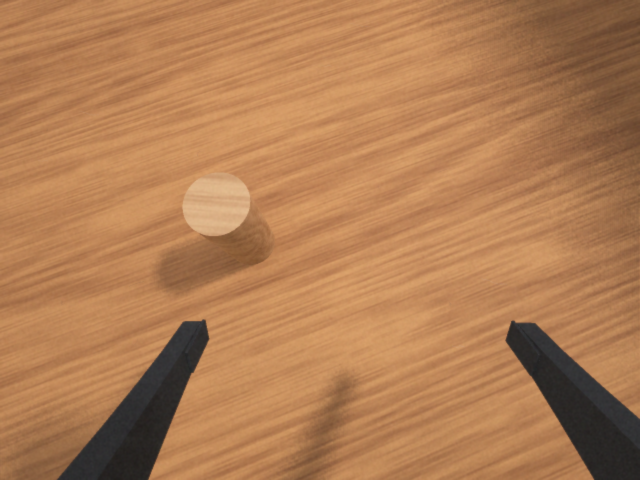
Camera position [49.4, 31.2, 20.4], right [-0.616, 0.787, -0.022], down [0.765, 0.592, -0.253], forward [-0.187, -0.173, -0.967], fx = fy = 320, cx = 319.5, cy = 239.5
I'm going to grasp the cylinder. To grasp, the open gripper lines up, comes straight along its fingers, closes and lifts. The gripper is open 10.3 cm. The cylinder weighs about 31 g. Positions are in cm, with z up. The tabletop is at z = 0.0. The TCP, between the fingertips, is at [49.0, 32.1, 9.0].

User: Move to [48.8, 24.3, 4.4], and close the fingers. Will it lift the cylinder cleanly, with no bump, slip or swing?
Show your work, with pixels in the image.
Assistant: Open fingertips: [134, 230] and [329, 230]
Their height above the table: 4.4 cm
Way in: clear.
The fingers overlap it by 2.1 cm from their tips.
Width at the pads: 2.9 cm
Once gripped, the pads press on it about 10° from head-on.
Weight: about 31 g
Center of mass: [237, 226]
The pads can hold that.
Answer: Yes

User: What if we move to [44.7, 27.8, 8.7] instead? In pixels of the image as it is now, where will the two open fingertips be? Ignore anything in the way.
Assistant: [205, 173] and [463, 171]

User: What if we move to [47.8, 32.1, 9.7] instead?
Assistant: [225, 299] and [539, 300]
